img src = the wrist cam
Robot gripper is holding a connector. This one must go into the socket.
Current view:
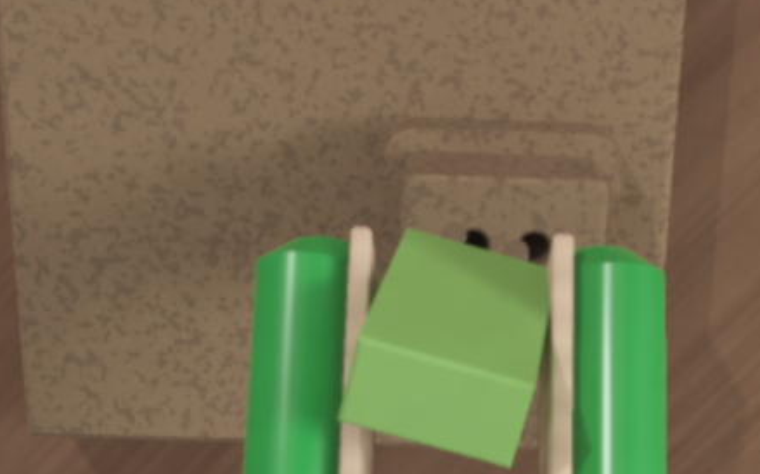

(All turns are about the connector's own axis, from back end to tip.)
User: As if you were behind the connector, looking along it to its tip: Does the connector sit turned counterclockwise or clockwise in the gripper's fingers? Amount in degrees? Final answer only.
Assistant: 12° clockwise

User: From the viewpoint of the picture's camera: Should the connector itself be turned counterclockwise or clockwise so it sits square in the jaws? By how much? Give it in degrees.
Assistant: 12° counterclockwise
